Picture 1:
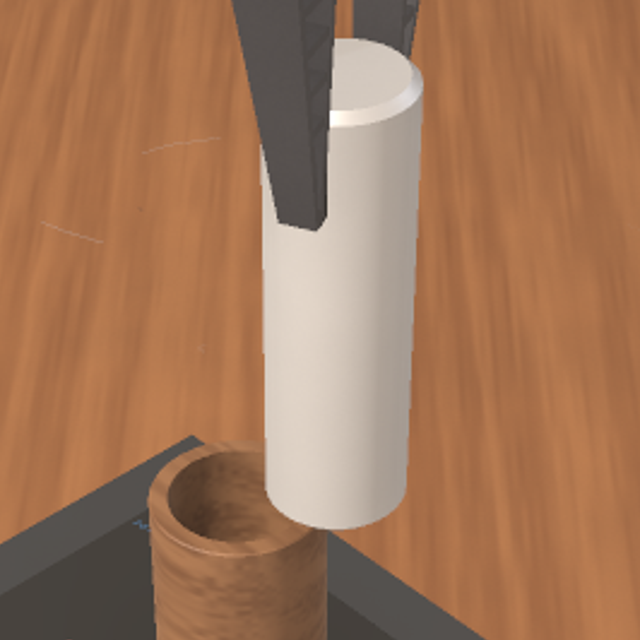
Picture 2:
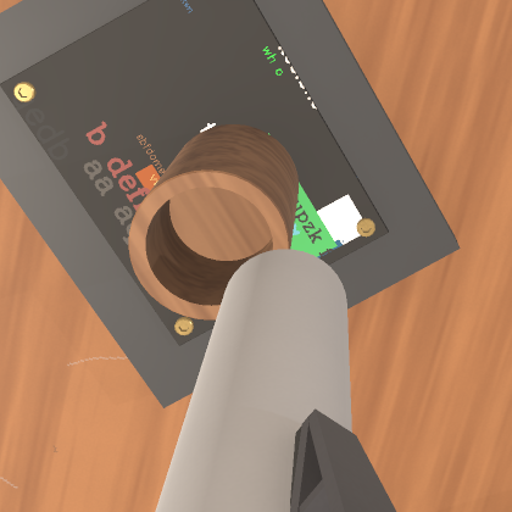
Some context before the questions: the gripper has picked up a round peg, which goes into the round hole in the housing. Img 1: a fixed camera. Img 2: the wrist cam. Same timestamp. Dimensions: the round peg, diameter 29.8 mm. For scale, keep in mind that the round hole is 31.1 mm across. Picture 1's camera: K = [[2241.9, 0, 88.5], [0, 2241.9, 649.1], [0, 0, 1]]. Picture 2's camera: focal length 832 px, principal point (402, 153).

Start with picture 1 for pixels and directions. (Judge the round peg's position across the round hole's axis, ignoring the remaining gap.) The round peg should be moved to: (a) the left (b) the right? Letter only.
a
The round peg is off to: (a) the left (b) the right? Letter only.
b
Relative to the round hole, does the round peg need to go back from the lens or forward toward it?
Back from the lens, 7.6 mm.
